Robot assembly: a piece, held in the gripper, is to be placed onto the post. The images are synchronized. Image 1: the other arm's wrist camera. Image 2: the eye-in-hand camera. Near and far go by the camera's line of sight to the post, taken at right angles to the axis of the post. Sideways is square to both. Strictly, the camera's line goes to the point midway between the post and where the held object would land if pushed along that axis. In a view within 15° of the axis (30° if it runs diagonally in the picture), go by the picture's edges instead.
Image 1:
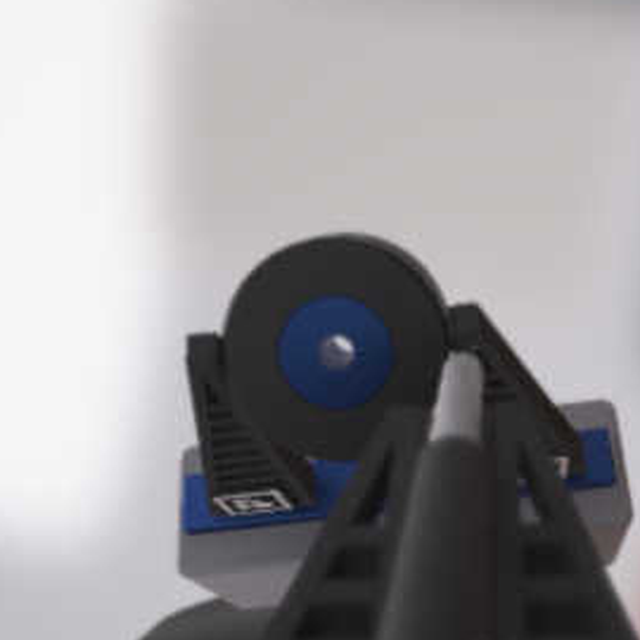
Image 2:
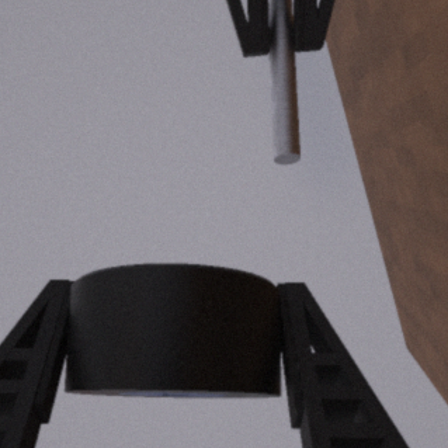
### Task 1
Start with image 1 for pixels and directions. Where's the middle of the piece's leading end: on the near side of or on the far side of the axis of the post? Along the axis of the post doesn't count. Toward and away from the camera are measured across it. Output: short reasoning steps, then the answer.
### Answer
Image 1: leading end at (335, 353), post at (463, 371)
Image 2: leading end at (175, 289), post at (287, 159)
Let g be the gap along the axis, d the offset away from image 1's camera, and s the offset to the right in image 1
s ≈ -18.6 mm
In image 1 it looks 0.9 mm out along the axis: 0.23 g - 0.92 d - 0.31 s = 0.9
In image 2 it looks 21.8 mm out along the axis: 0.91 g - 0.38 d - 0.15 s = 21.8
Solving: g = 25.8 mm, d = 11.7 mm
Answer: far side
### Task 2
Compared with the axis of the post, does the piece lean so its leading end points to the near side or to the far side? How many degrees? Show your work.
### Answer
Leading end at (335, 353)
10 mm back along its center line: (343, 343)
If it were straight, that would be at (344, 341)
The difference has a component of 2.4 px to the far side
At about 5.49 px/mm, that's 2.4 / 5.49 = 0.4 mm
Its tail end leans asin(0.4 / 10) = 2° that way, so its leading end points to the near side
Answer: 2 degrees to the near side
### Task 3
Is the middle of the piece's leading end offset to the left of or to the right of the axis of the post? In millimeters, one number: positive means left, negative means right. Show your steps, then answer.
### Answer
Leading end at (335, 353), post at (463, 371)
Gap along the axis ≈ 25.7 mm
Pushed straight on, it lands at (306, 391)
Its miss has a component of 134.6 px left
Scale that way ≈ 7.25 px/mm
Offset = 134.6 / 7.25 = 18.6 mm
Answer: 18.6
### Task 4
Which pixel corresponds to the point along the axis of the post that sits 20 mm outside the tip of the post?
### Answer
(466, 343)
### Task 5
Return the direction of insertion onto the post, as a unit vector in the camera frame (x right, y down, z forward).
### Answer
[0.01, 0.26, -0.97]
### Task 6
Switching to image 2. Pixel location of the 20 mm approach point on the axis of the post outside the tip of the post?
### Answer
(292, 258)
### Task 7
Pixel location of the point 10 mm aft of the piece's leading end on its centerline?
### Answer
(174, 342)
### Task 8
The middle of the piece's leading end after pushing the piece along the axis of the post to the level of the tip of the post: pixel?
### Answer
(175, 160)
